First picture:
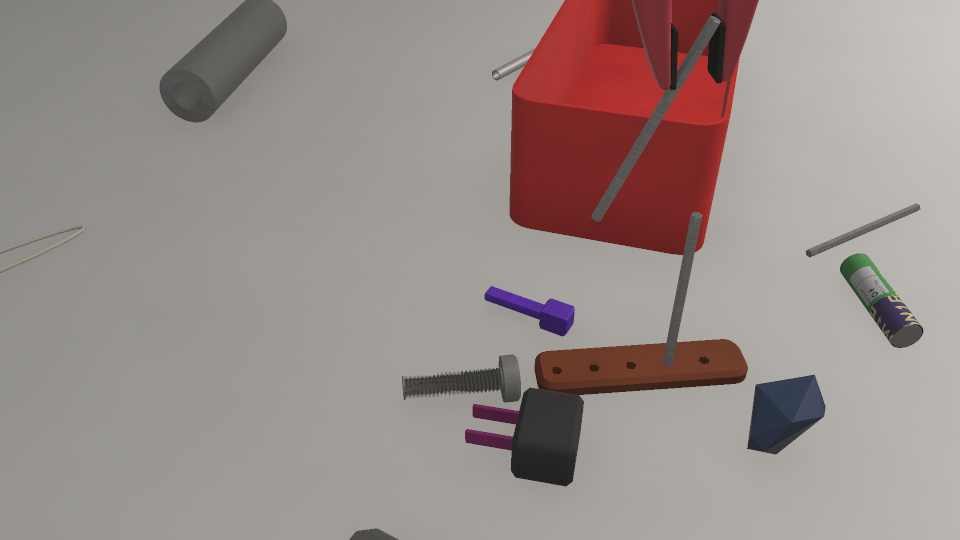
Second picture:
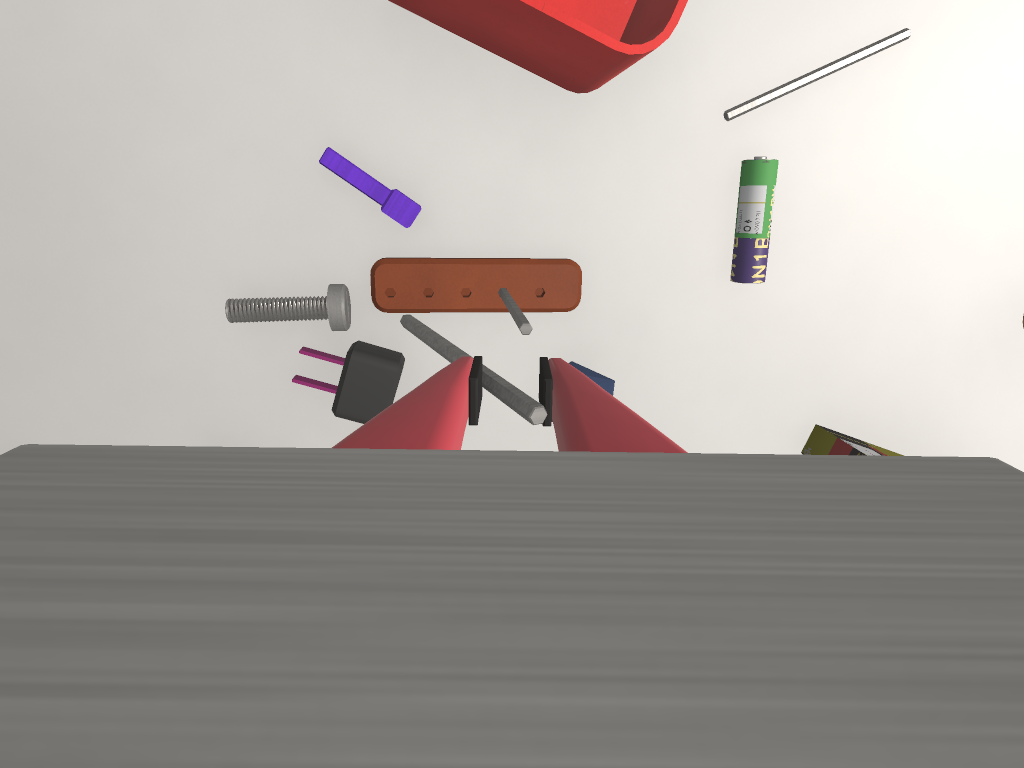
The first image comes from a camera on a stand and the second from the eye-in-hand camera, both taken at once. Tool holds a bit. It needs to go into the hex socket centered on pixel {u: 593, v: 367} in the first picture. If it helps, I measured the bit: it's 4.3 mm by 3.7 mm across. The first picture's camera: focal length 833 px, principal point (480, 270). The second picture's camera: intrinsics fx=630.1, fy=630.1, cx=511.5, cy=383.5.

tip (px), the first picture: (596, 218)
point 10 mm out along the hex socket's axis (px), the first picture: (595, 350)
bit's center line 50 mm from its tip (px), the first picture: (664, 103)
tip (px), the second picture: (406, 320)
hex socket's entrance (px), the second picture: (428, 292)
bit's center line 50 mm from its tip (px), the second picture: (474, 369)
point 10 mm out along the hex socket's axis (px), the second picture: (427, 296)
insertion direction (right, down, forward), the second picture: [-0.11, -0.29, 0.95]
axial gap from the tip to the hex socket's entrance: 75 mm
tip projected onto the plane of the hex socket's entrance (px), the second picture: (416, 286)
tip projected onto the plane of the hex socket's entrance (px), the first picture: (580, 364)

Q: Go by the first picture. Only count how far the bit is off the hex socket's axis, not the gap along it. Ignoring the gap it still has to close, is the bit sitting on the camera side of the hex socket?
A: No

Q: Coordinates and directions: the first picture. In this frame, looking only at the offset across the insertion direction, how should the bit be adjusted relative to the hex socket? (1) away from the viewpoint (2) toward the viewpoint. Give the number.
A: 2

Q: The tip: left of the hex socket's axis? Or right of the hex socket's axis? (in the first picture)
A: left

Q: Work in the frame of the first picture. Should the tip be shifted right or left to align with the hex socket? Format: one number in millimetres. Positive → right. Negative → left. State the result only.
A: 5
